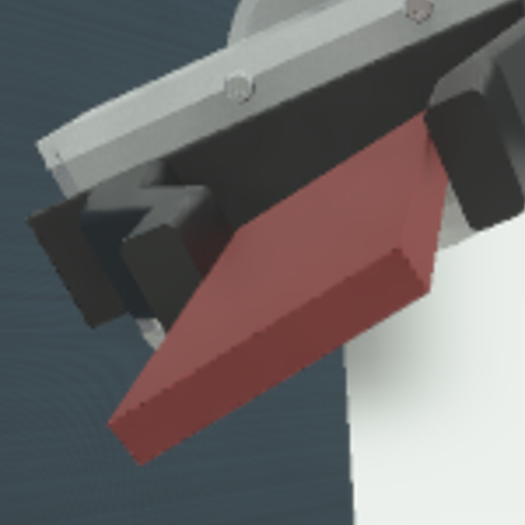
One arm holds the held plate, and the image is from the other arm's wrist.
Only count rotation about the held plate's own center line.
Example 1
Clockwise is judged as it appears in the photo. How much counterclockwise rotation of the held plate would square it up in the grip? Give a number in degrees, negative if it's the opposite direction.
-8

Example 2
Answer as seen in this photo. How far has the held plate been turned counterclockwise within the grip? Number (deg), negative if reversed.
8
